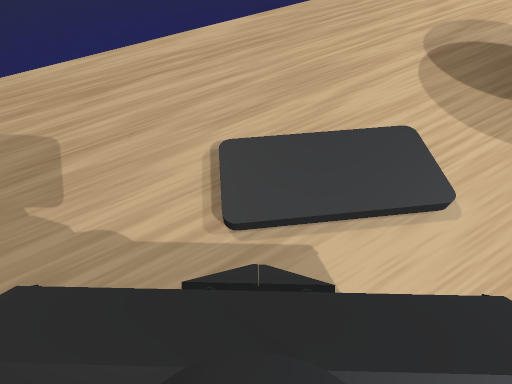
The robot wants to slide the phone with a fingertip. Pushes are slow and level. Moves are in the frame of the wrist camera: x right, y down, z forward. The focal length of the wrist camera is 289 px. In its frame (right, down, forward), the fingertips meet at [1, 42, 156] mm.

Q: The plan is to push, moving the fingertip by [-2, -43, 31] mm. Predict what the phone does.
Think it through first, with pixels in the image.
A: The push goes from [258, 269] to [254, 189].
In the image, it goes mostly up.
The center of mass is at [328, 172].
The push's line passes left of the center of mass.
Pushing up, left of the center of mass, turns it clockwise.
Answer: It slides, and turns clockwise by about 15° (seen from above).

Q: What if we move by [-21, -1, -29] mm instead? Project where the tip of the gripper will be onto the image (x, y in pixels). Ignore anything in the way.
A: [210, 284]

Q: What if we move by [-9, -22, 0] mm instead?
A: [241, 228]

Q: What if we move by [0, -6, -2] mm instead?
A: [258, 259]

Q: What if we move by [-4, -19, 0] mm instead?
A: [251, 234]
